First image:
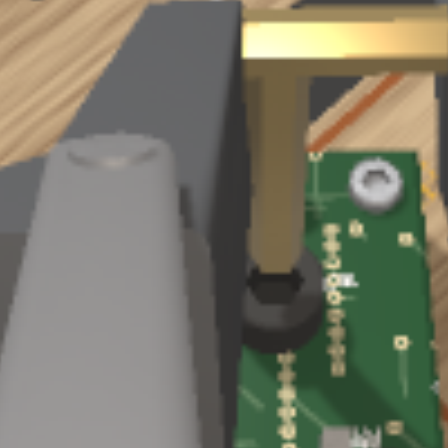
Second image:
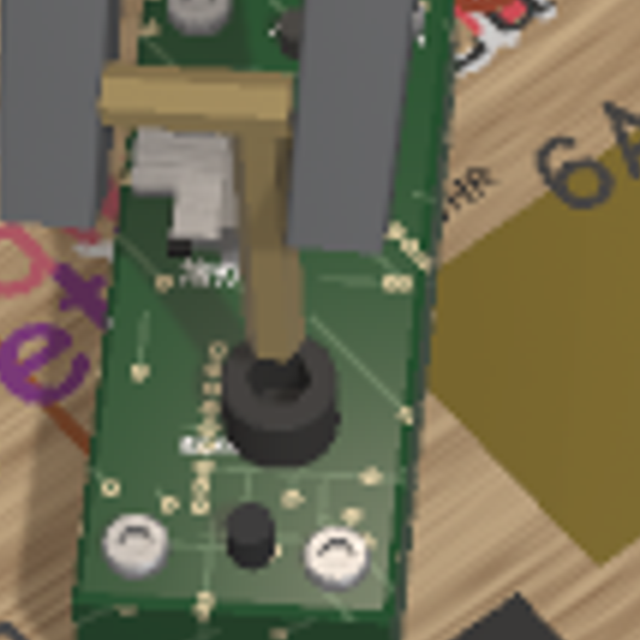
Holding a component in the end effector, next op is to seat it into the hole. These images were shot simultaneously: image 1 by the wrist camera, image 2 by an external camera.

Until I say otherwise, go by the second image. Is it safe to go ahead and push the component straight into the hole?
Yes. It's lined up and straight, so slide it straight in.
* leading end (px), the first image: [275, 253]
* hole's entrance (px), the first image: [274, 281]
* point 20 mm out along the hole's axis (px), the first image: [275, 192]
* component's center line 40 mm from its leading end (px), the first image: [278, 32]
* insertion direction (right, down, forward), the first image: [-0.05, 0.57, 0.82]
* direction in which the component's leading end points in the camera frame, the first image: [-0.05, 0.57, 0.82]
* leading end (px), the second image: [275, 339]
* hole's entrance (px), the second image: [278, 377]
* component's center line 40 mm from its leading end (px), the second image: [259, 94]
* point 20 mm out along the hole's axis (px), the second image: [270, 260]
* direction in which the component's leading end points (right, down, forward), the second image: [0.02, 0.46, 0.89]
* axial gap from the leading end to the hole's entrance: 7 mm
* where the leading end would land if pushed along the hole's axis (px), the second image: [277, 378]
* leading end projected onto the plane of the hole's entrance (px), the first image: [275, 280]
